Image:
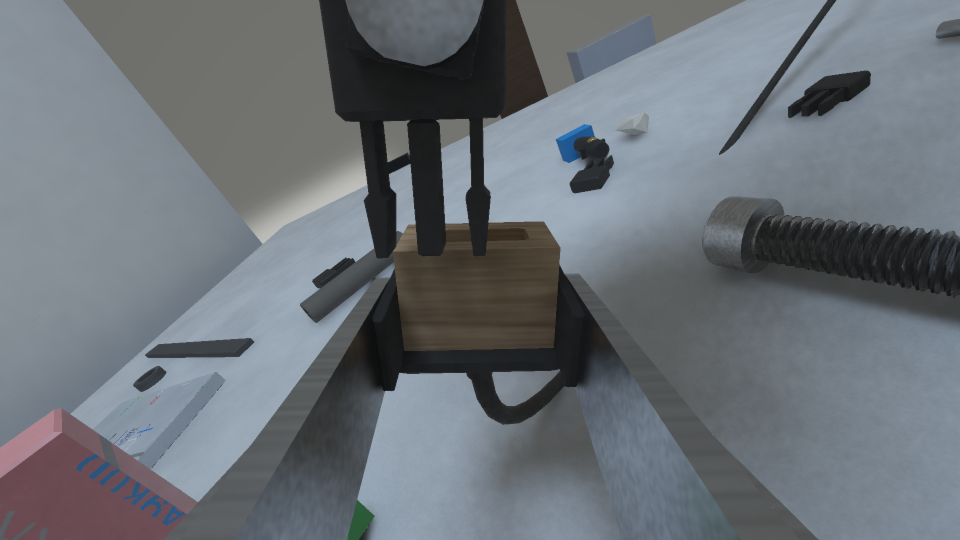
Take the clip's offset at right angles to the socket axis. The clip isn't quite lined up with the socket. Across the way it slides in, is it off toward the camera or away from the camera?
toward

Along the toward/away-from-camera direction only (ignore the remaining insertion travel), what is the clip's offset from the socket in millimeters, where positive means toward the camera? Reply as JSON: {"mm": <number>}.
{"mm": 11.8}

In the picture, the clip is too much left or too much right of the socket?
Too much left

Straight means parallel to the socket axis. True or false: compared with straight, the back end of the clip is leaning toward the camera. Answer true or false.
false

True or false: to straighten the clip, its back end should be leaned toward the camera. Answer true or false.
true
